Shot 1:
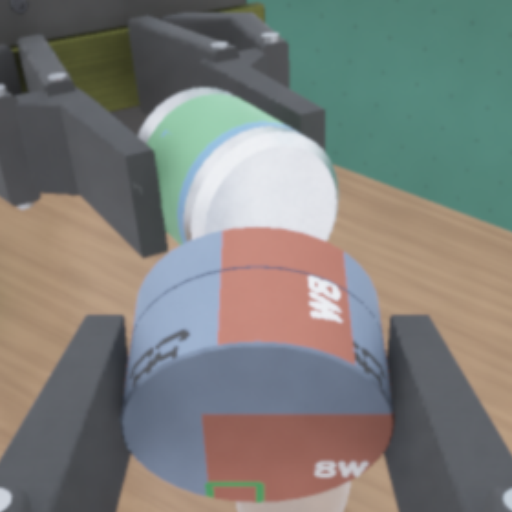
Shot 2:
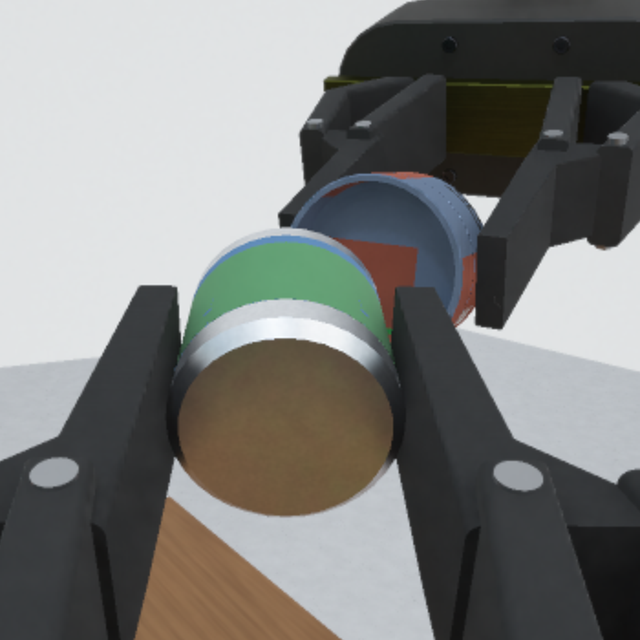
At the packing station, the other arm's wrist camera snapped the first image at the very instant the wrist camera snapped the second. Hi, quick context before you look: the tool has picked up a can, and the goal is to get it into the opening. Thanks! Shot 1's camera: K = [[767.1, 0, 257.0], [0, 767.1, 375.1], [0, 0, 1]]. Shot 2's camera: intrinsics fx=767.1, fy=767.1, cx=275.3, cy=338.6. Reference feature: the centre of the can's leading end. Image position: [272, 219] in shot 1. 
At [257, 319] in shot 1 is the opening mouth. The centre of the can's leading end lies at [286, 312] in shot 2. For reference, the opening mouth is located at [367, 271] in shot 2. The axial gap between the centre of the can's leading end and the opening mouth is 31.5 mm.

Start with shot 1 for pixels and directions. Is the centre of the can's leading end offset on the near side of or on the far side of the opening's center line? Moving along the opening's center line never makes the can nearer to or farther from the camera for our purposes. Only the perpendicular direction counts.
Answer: far side
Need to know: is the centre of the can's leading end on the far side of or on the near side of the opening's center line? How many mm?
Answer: 4.1 mm to the far side
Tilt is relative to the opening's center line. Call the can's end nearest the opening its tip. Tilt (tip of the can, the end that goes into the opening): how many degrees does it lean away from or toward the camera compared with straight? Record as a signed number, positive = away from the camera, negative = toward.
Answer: -15°
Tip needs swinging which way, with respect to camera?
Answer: Away from the camera.
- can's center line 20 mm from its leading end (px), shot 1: [229, 186]
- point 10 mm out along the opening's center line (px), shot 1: [257, 279]
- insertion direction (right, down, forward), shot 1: [0.00, 0.77, -0.63]
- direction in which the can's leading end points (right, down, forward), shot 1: [0.46, 0.52, -0.72]
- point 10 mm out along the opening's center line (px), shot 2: [349, 277]
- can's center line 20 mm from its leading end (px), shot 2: [285, 366]
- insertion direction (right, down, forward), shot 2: [0.47, -0.20, 0.86]
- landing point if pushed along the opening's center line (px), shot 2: [352, 287]
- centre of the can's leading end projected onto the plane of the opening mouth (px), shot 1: [275, 335]
